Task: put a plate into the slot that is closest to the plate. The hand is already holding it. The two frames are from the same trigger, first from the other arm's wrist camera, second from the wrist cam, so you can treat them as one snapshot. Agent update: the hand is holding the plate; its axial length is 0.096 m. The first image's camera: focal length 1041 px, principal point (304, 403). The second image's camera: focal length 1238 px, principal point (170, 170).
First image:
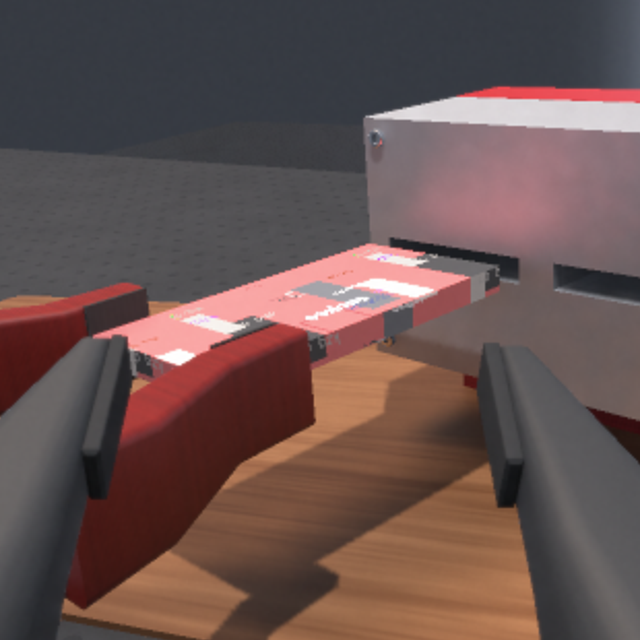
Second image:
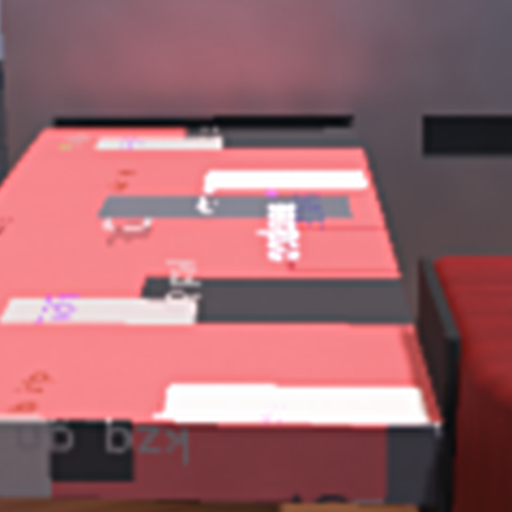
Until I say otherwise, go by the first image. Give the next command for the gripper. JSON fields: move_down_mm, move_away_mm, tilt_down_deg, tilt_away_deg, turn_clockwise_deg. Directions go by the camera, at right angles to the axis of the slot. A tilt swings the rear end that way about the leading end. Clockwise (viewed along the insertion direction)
{"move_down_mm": 0.1, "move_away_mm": 0.1, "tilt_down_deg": 0, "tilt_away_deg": 0, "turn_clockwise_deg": 0}
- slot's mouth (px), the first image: (450, 259)
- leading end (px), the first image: (431, 266)
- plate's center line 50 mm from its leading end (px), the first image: (301, 314)
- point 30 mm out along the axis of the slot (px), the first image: (378, 286)
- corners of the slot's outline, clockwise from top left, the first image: (388, 236), (519, 257), (519, 284), (389, 260)
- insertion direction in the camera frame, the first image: [0.73, -0.32, 0.61]
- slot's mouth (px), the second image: (201, 138)
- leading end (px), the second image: (199, 151)
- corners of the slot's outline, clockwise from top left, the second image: (52, 116), (353, 115), (352, 161), (54, 161)
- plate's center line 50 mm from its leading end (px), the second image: (174, 261)
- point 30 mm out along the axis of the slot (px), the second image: (189, 191)
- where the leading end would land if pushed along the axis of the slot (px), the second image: (202, 138)
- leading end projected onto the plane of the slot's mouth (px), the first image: (450, 259)
